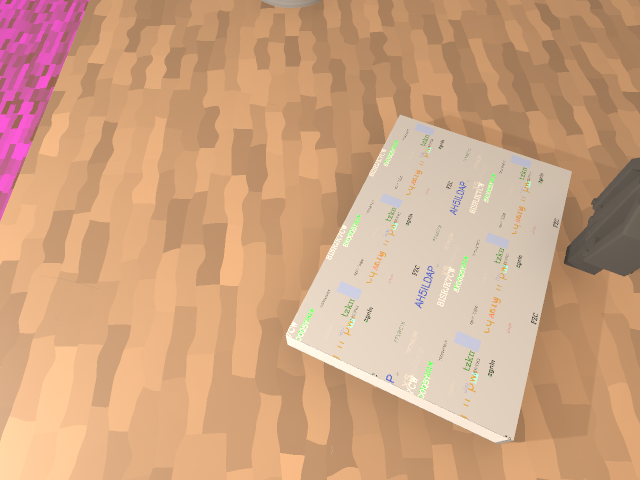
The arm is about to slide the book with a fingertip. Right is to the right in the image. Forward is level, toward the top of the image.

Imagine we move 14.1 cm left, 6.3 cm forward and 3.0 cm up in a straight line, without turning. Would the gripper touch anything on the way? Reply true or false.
true
